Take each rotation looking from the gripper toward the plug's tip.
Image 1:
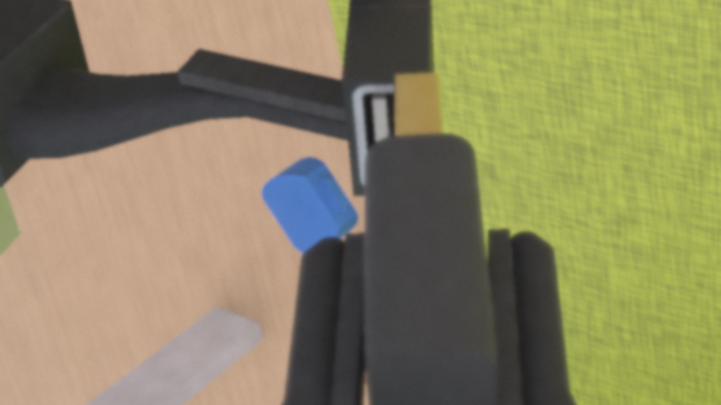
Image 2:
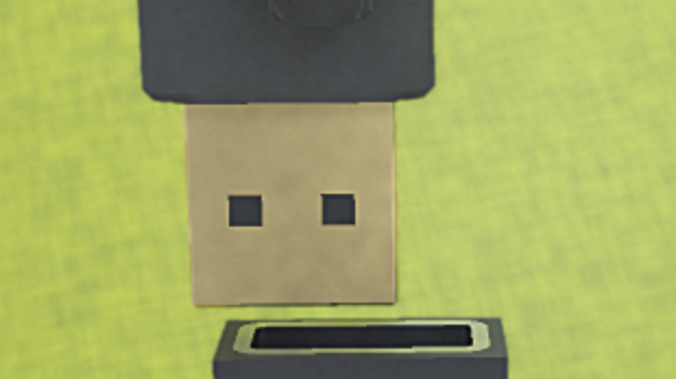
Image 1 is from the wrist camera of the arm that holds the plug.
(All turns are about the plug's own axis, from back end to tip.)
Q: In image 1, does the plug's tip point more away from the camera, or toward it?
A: away

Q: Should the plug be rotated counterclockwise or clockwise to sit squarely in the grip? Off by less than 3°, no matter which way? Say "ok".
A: ok
